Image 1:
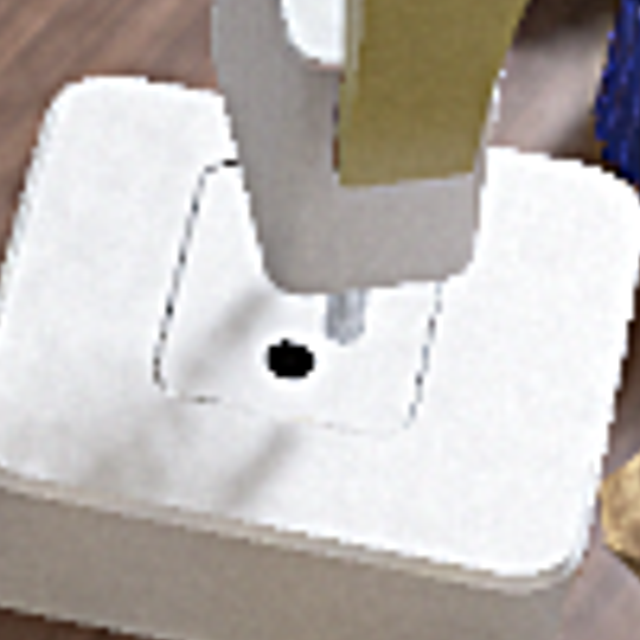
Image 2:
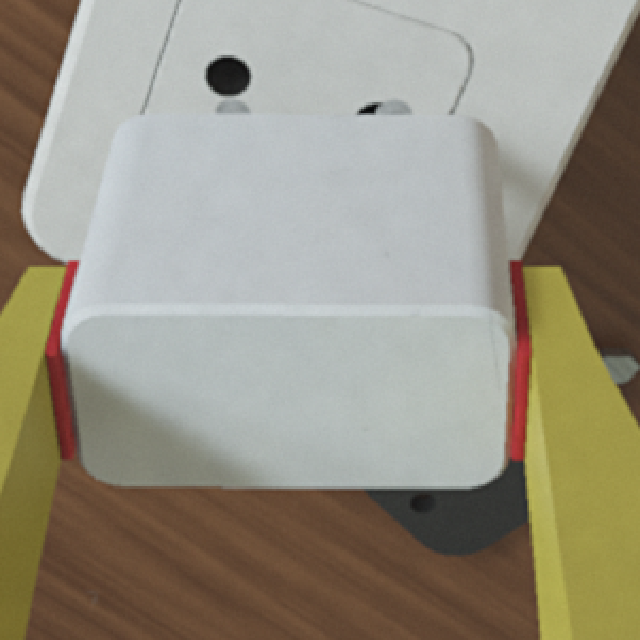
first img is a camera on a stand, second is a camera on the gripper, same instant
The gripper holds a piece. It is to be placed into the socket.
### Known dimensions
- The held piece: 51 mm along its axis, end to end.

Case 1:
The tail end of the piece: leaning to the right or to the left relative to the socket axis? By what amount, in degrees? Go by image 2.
2° left
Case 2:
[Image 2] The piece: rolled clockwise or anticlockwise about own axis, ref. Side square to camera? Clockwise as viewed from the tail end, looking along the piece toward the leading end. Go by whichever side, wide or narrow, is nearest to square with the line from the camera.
Anticlockwise
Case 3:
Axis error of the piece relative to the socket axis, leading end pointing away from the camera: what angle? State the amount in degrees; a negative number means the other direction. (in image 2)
-4
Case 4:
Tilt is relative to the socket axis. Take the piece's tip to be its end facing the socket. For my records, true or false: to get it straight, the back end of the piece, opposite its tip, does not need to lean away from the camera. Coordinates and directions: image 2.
True
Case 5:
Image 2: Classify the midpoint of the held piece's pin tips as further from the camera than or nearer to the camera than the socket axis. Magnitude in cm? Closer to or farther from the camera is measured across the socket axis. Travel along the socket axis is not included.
0.1 cm nearer
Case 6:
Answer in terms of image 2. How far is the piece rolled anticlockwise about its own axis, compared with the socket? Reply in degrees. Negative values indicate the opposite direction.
+20
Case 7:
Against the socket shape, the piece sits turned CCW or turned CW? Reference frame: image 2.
CCW
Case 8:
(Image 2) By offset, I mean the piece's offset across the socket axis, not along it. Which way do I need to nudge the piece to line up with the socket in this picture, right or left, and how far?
Left, 1 mm
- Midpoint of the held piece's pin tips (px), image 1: (327, 268)
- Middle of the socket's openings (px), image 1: (305, 296)
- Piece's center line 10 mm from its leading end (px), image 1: (334, 203)
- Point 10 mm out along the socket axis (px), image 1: (317, 234)
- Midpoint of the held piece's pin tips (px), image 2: (313, 112)
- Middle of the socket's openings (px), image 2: (303, 99)
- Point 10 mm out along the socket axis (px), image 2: (301, 139)
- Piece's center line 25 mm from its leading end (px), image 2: (304, 237)
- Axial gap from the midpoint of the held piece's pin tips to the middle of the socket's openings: 0.6 cm
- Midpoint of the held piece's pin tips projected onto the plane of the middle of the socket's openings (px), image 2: (314, 89)
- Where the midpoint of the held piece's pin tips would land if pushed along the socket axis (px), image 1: (319, 305)
